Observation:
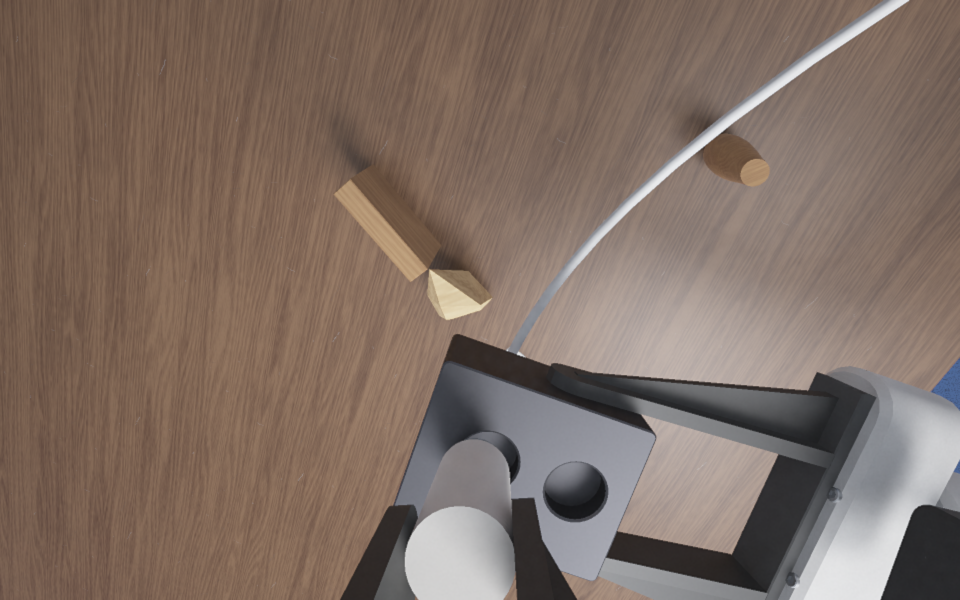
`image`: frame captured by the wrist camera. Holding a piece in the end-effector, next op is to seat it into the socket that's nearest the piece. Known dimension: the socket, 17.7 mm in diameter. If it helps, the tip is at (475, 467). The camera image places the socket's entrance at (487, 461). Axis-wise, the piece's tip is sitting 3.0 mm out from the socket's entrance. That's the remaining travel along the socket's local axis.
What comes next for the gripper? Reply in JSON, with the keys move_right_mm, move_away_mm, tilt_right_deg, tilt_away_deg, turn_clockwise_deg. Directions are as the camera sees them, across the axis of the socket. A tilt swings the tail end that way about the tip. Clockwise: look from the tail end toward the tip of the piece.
{"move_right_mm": 3.5, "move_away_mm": -0.4, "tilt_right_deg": 1, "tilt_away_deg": 11, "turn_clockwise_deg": 0}
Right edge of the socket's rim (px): (518, 463)
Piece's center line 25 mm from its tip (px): (470, 494)
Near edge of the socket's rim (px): (489, 432)
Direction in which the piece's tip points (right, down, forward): [0.03, 0.03, 1.00]
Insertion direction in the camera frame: [0.03, -0.15, 0.99]
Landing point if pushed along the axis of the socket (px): (475, 462)
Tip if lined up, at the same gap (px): (487, 466)
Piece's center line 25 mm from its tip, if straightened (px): (471, 513)
